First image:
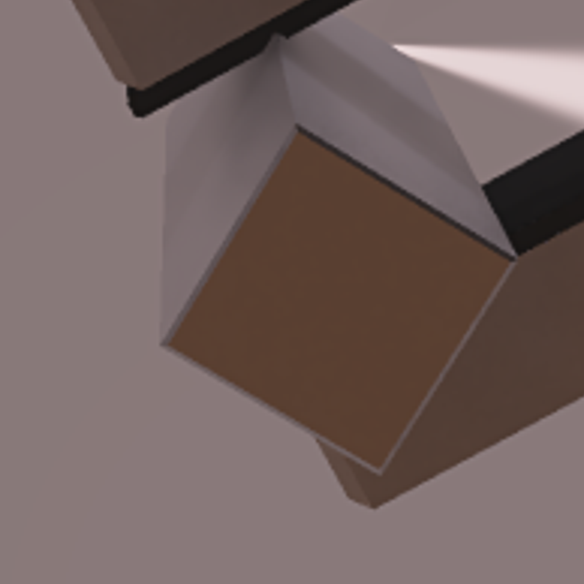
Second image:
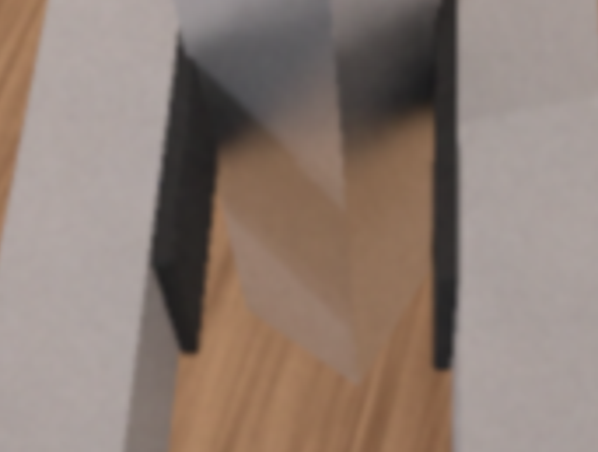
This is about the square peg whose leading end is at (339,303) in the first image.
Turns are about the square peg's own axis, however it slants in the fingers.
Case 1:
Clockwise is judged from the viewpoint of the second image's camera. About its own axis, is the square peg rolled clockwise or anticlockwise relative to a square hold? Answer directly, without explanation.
clockwise
